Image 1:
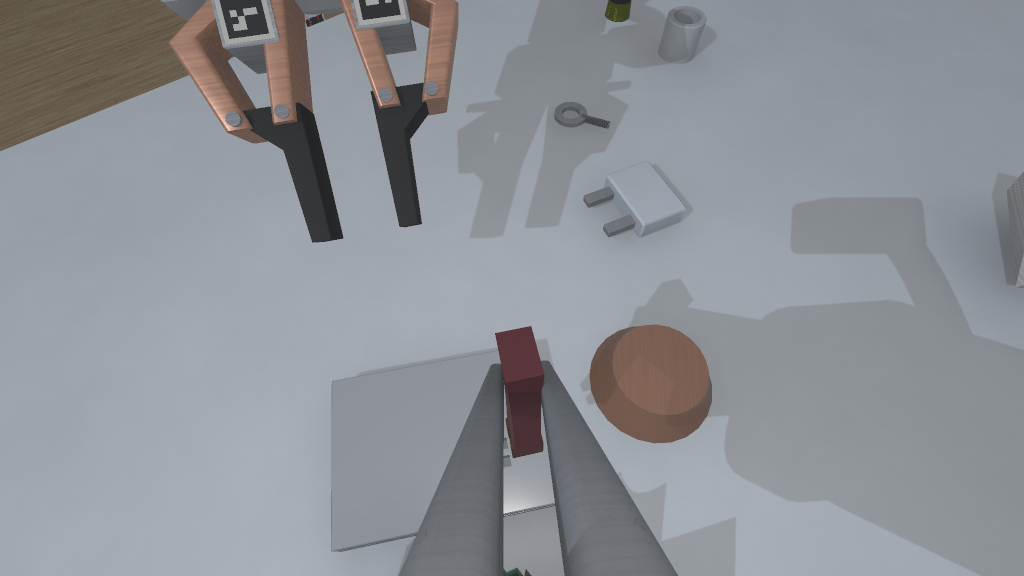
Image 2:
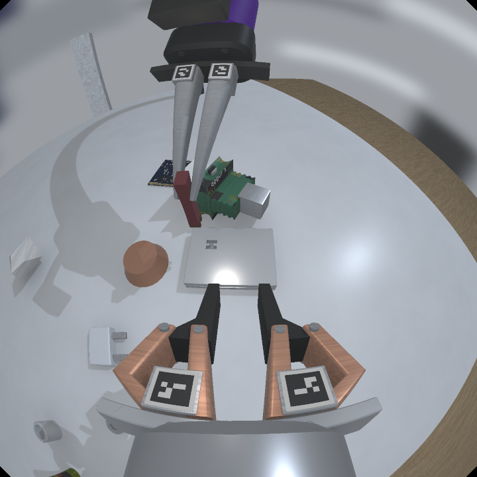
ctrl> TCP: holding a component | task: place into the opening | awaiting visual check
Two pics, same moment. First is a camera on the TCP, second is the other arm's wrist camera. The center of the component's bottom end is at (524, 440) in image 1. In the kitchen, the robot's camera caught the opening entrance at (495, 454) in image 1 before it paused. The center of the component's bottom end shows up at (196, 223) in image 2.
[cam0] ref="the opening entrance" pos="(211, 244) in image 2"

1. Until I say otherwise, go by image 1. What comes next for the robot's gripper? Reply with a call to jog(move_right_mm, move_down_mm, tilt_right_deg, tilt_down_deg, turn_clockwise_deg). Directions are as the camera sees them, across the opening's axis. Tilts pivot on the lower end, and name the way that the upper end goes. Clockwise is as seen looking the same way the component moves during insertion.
jog(-11.5, -1.1, 2, 7, 1)
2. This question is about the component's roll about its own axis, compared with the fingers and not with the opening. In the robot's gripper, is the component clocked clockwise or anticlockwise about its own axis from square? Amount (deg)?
9 deg anticlockwise
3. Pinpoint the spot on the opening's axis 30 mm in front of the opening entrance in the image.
(490, 437)
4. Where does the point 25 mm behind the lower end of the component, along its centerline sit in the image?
(522, 412)
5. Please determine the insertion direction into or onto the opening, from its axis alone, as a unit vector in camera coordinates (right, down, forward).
[0.02, 0.50, 0.87]
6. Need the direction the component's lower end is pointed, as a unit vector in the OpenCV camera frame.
[0.04, 0.60, 0.80]
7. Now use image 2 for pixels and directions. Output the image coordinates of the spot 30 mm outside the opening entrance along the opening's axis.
(207, 227)
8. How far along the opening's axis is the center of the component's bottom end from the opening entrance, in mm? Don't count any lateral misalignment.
31.6 mm
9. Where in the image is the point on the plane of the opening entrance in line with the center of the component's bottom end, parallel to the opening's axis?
(201, 241)
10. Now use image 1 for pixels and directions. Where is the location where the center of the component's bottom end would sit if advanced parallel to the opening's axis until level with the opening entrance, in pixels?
(524, 457)
